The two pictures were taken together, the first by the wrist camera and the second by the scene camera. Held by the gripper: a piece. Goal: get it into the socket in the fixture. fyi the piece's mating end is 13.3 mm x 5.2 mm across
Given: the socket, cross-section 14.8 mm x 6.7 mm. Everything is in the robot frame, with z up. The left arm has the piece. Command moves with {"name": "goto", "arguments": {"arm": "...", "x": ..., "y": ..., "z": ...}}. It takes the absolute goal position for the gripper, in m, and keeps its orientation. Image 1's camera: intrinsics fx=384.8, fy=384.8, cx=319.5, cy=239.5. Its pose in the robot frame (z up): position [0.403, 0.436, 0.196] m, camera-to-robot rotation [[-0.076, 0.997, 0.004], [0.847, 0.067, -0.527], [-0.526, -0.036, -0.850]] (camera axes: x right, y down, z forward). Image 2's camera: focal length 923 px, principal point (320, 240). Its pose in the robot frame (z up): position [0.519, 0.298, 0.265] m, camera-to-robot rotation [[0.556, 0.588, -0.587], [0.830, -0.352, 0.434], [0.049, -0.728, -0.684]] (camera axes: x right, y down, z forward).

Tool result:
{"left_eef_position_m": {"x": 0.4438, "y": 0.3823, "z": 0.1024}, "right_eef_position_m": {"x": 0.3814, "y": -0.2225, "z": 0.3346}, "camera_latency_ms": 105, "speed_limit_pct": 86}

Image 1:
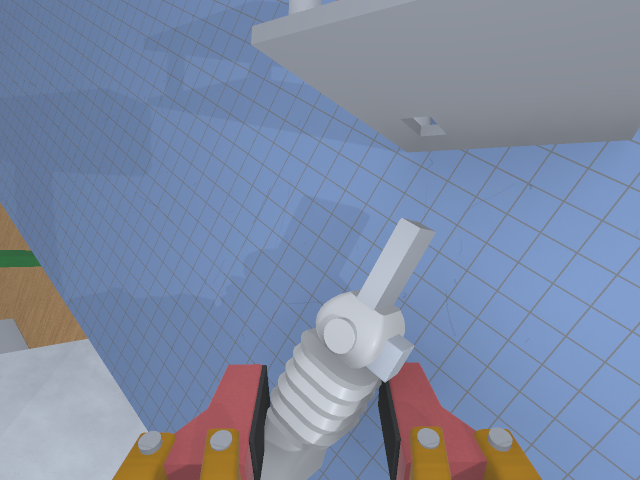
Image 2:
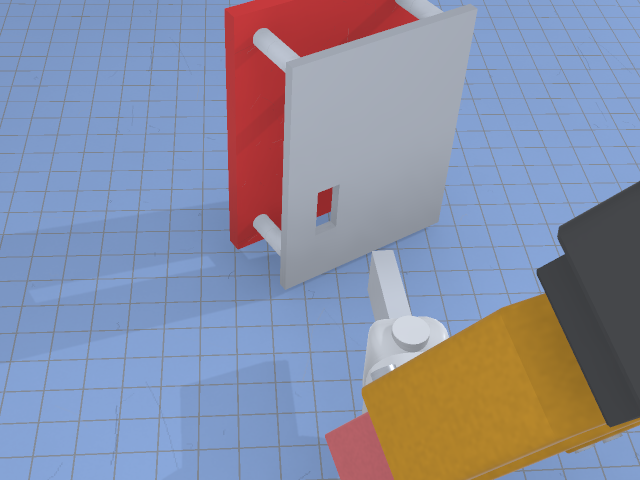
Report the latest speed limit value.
86%

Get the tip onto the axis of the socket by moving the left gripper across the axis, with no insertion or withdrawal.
{"name": "goto", "arguments": {"arm": "left", "x": 0.4438, "y": 0.3822, "z": 0.1041}}

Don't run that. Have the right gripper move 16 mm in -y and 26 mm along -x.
{"name": "goto", "arguments": {"arm": "right", "x": 0.3554, "y": -0.2385, "z": 0.3346}}
